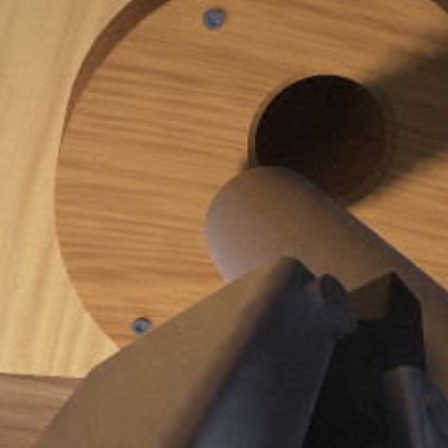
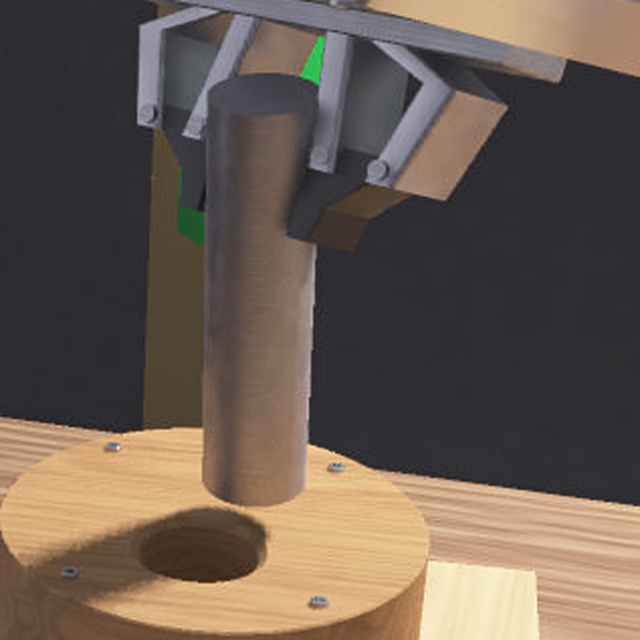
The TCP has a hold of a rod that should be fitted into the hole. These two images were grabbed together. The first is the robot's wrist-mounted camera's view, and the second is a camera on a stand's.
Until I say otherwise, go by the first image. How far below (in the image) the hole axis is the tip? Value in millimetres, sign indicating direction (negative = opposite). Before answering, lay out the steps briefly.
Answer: Tip at [265, 225], hole at [324, 142]
Gap along the axis ≈ 11.8 mm
Pushed straight in, it lands at [254, 205]
Its miss has a component of 54.5 px toward the bottom of the picture
Scale that way ≈ 4.29 px/mm
Offset = 54.5 / 4.29 = 12.7 mm
Final answer: 12.7
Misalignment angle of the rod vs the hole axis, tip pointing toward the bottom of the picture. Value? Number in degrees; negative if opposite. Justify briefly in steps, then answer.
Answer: Tip at [265, 225]
10 mm back along its center line: [278, 241]
If it were straight, that would be at [276, 245]
The difference has a component of 4.0 px toward the top of the picture
At about 4.68 px/mm, that's 4.0 / 4.68 = 0.9 mm
Its tail end leans asin(0.9 / 10) = 5° that way, so its tip points toward the bottom of the picture
Final answer: 5
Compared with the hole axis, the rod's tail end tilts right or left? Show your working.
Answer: Tip at [265, 225]
10 mm back along its center line: [278, 241]
If it were straight, that would be at [276, 245]
The difference has a component of 2.8 px right
At about 5.15 px/mm, that's 2.8 / 5.15 = 0.5 mm
Its tail end leans asin(0.5 / 10) = 3° that way, so its tip points left
Final answer: right
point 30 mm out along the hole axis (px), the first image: [371, 188]
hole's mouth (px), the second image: [198, 548]
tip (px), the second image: [253, 479]
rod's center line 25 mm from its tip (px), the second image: [255, 394]
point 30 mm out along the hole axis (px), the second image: [204, 441]
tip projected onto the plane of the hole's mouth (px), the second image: [250, 520]
